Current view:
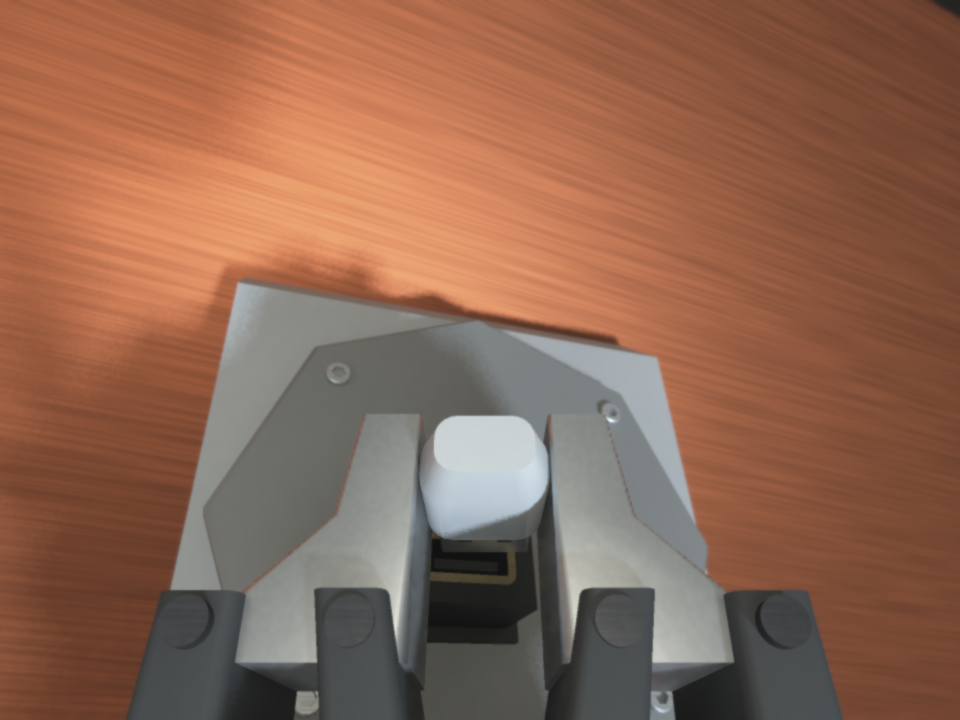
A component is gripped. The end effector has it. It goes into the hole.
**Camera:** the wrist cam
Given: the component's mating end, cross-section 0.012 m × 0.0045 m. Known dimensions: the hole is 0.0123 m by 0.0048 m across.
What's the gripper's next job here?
Tilt the component's tail end 20° right, pivoting on its leading end. Twist it 2° counterclockwise, as seen from its tail end. Shift the component 1 mm left and 2 mm down in the image. Then slide it straight in.
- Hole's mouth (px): (468, 557)
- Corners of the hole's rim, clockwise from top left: (427, 538), (506, 543), (508, 576), (426, 571)
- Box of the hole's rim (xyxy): [426, 538, 508, 576]
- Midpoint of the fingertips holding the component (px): (484, 456)
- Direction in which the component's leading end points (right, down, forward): [0.00, 0.55, 0.84]
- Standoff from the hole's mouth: 3 mm
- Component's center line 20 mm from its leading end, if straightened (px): (540, 482)
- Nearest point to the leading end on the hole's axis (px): (475, 550)
